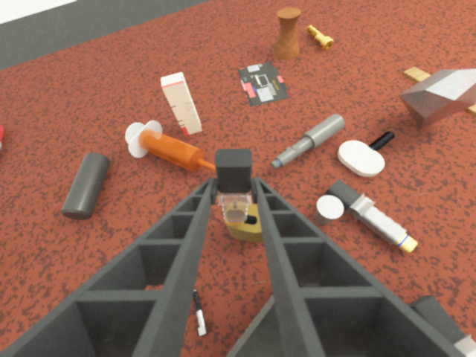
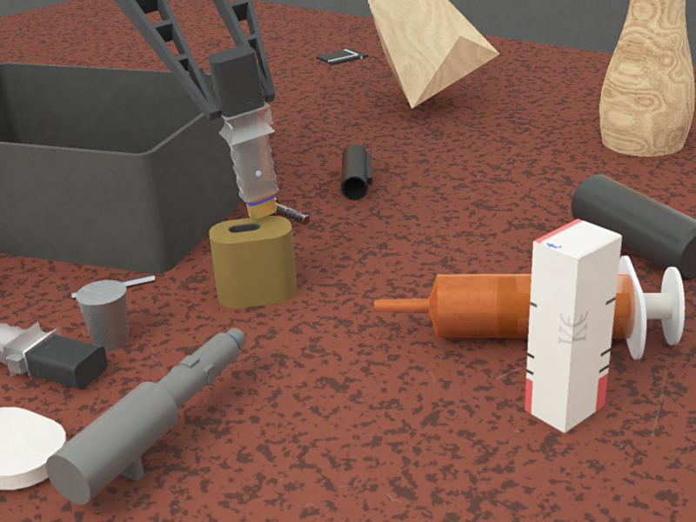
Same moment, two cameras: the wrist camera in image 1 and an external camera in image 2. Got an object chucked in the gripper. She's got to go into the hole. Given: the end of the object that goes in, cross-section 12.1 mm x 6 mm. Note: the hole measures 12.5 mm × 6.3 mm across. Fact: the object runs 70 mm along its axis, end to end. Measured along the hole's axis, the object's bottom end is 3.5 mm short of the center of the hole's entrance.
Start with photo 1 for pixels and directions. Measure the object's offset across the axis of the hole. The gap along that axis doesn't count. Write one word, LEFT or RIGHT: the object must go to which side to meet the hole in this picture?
RIGHT

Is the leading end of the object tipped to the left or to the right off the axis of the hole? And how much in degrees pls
left, 7.3°

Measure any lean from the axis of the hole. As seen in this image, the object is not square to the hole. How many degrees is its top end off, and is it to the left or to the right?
7.3 degrees, to the right

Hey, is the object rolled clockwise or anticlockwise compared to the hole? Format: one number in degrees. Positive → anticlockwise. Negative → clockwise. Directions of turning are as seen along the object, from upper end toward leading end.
15.0

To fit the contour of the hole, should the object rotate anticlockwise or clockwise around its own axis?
clockwise

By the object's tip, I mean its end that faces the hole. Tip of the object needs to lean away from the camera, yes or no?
Yes
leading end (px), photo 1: (235, 221)
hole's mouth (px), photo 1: (248, 219)
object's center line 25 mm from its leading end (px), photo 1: (235, 205)
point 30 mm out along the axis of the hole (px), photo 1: (245, 203)
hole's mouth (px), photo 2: (244, 227)
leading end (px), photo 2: (263, 213)
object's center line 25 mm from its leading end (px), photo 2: (252, 160)
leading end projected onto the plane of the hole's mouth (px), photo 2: (263, 220)
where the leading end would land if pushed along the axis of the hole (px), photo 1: (236, 223)

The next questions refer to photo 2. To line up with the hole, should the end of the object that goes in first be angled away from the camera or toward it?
toward

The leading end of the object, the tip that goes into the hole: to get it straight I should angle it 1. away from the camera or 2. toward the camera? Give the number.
2

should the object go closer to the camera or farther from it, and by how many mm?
closer to the camera, 5.0 mm

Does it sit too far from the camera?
Yes.
